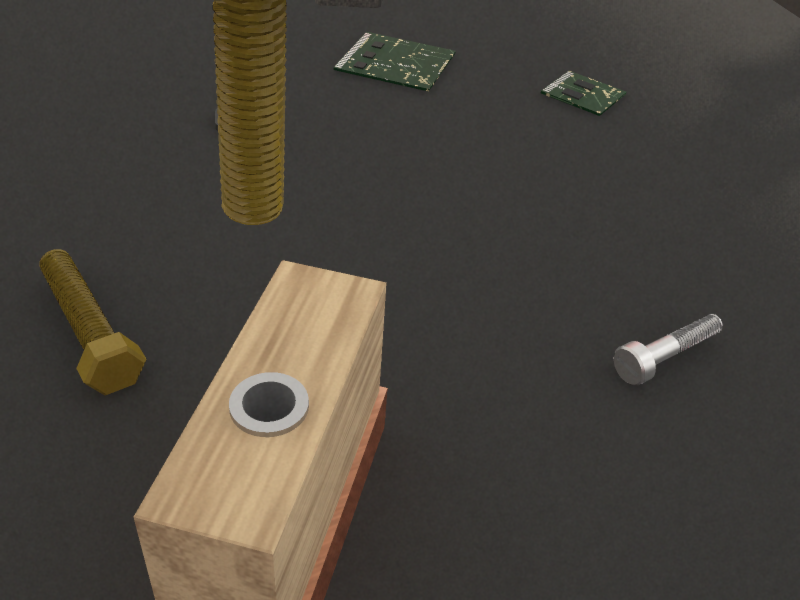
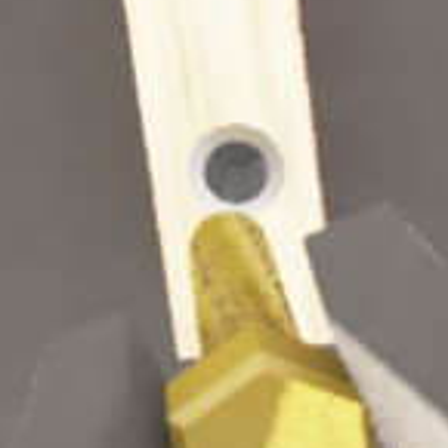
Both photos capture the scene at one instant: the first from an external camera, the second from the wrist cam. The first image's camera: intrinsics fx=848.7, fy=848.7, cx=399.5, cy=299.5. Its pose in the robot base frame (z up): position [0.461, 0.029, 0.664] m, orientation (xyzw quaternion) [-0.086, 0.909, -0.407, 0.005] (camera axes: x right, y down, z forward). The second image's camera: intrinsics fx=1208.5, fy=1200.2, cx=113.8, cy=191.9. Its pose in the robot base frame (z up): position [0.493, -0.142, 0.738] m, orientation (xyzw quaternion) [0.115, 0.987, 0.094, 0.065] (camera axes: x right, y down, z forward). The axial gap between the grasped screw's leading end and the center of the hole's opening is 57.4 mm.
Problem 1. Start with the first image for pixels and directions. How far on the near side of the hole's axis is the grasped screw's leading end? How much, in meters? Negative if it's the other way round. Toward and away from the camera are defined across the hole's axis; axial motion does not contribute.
-0.0001

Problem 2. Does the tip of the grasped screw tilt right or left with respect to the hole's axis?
left

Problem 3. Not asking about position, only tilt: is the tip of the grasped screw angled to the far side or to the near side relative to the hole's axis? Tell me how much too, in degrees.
5° to the far side
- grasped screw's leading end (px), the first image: [252, 206]
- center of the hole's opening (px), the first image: [269, 401]
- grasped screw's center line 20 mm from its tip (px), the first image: [251, 121]
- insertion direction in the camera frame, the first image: [-0.06, 0.74, 0.67]
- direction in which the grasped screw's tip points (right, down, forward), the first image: [-0.11, 0.68, 0.72]
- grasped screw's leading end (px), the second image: [228, 246]
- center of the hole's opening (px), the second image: [235, 172]
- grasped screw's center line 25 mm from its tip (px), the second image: [241, 305]
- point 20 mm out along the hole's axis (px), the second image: [234, 193]
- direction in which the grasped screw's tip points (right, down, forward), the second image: [0.02, -0.26, 0.97]
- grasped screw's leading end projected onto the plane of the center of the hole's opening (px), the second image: [232, 174]
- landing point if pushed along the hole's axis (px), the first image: [266, 401]
